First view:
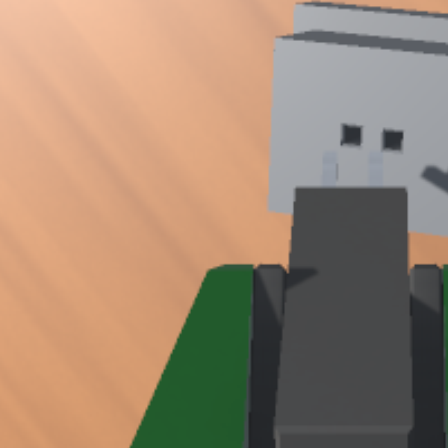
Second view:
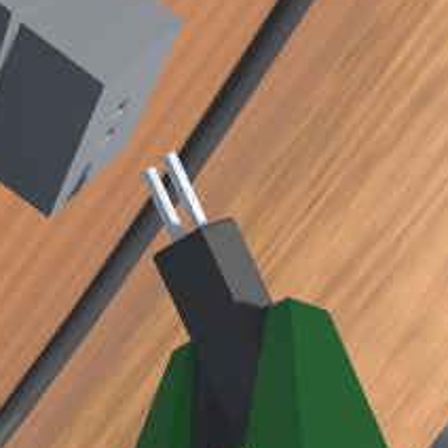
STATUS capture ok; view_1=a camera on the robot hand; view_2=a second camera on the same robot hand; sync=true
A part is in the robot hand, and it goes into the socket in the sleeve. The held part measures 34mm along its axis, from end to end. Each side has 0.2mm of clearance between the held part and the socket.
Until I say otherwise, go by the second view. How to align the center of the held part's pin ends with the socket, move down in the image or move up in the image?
up
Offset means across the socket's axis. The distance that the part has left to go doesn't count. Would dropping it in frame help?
No
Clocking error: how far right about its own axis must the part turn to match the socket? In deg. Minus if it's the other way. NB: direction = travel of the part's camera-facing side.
0
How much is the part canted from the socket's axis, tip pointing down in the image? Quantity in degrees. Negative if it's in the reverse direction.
-29
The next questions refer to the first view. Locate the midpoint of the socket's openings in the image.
(372, 138)
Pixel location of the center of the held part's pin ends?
(353, 157)
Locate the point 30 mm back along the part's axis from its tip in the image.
(345, 413)
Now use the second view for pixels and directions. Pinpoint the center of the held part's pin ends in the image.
(157, 162)
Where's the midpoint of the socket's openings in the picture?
(115, 121)
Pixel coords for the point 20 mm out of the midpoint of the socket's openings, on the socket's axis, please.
(283, 246)
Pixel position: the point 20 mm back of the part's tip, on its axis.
(245, 351)
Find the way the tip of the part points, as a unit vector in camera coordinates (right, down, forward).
[-0.42, -0.91, -0.06]
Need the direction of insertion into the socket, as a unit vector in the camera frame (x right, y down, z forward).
[-0.80, -0.59, -0.05]
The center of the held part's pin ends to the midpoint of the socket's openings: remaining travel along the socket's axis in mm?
5.5 mm
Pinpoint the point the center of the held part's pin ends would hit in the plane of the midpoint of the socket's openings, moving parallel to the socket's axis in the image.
(110, 127)
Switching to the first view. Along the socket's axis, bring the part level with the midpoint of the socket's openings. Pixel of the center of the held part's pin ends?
(377, 146)
